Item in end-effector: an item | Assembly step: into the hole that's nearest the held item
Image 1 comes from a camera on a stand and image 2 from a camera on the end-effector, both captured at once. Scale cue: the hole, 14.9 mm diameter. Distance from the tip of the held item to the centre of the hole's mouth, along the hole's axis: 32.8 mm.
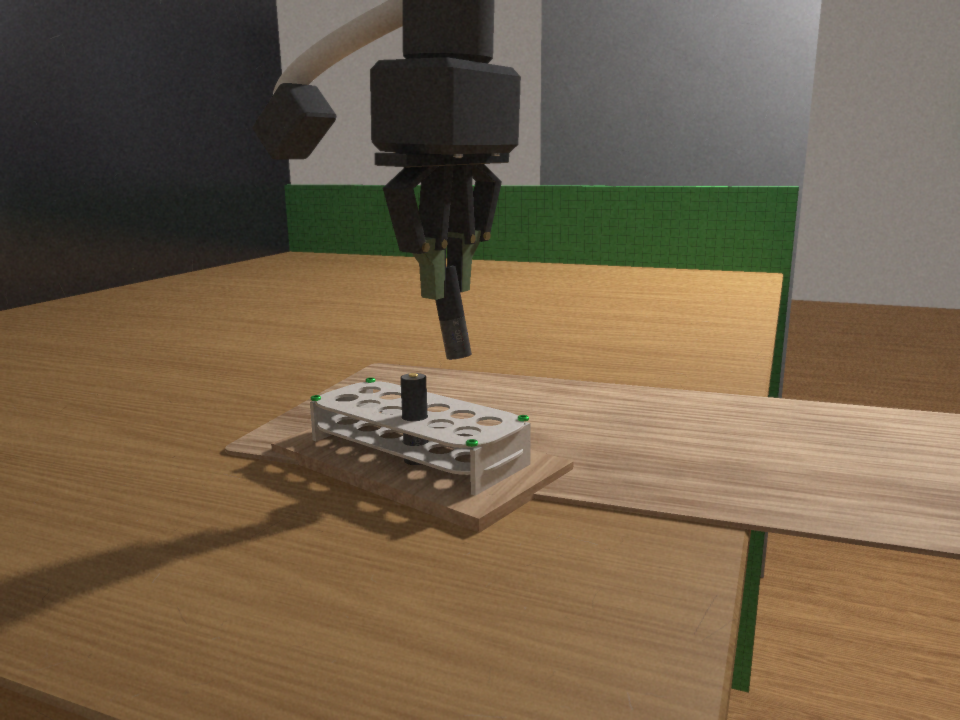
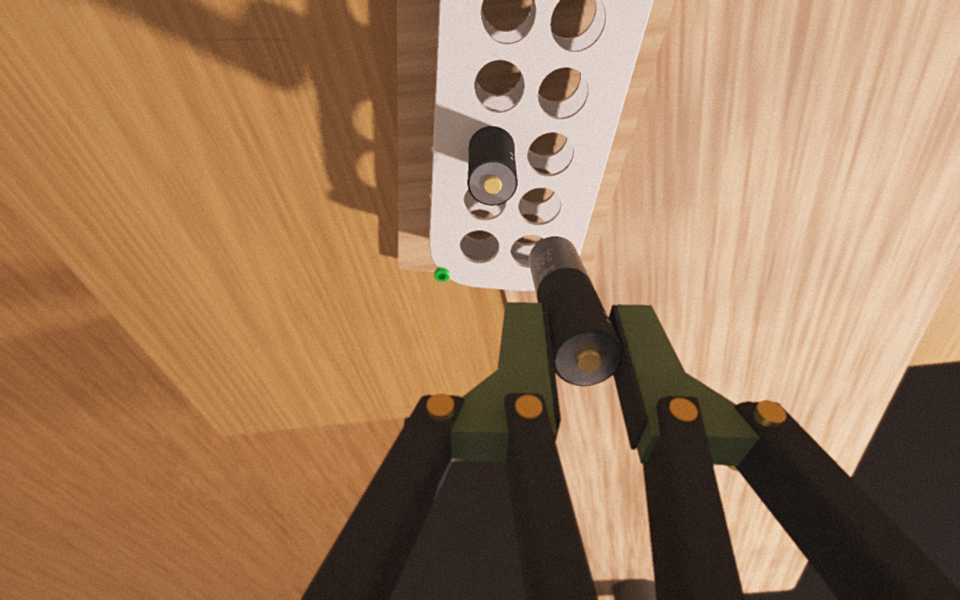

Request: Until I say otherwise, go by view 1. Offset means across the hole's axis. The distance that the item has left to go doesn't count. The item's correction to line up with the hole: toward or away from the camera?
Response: Toward
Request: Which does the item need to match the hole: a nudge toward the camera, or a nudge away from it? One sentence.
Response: It needs a nudge toward the camera.
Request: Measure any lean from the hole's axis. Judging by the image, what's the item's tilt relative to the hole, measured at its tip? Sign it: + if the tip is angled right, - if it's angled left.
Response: 9°
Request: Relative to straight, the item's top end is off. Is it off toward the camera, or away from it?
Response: away
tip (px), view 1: (459,357)
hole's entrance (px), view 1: (462,414)
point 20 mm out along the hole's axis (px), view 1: (461,380)
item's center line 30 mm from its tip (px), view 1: (449,303)
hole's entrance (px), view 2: (539,207)
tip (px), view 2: (552,258)
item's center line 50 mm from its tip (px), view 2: (587,359)
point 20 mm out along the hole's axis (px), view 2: (545,239)
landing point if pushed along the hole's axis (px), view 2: (542,202)
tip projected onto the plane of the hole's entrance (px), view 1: (460,413)
